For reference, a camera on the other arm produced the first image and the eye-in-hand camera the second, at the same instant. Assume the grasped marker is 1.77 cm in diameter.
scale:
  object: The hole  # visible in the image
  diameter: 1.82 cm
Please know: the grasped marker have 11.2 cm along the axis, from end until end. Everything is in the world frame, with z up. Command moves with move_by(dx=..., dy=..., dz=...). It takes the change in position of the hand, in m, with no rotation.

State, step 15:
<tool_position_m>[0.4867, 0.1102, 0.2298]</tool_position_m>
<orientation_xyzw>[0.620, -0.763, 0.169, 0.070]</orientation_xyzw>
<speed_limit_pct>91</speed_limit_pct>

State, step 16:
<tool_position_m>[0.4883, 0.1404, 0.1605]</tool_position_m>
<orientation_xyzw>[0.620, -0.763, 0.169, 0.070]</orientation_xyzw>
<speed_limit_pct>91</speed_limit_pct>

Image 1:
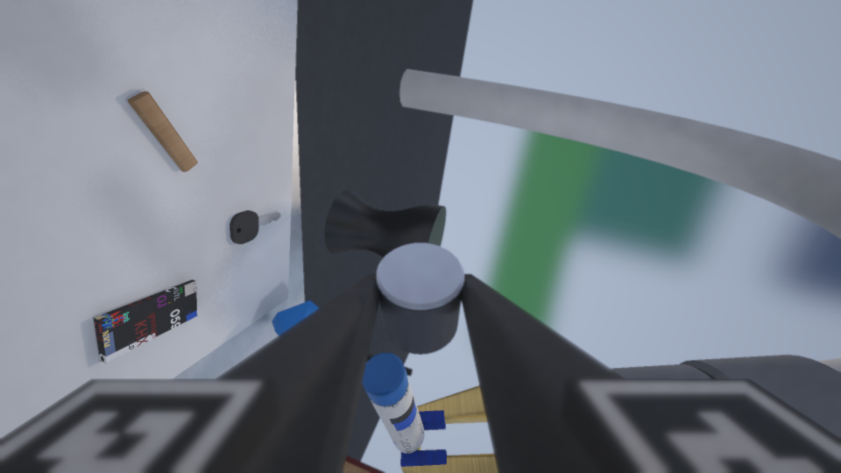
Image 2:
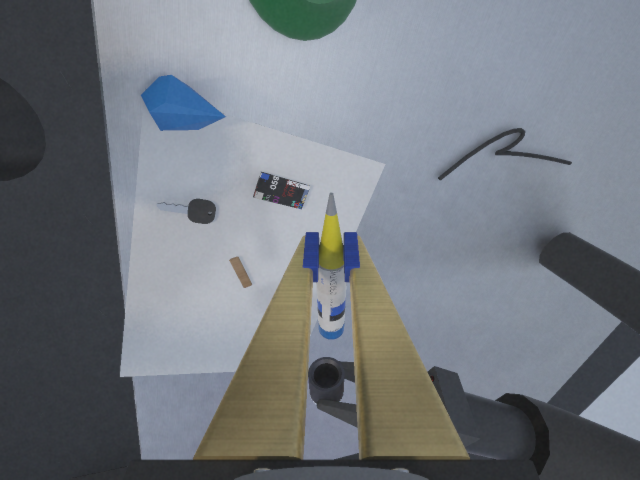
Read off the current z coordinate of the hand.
0.1605
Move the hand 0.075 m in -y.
move_by(dx=0.0000, dy=-0.0750, dz=0.0000)
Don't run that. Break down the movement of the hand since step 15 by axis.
[0.0016, 0.0302, -0.0693]
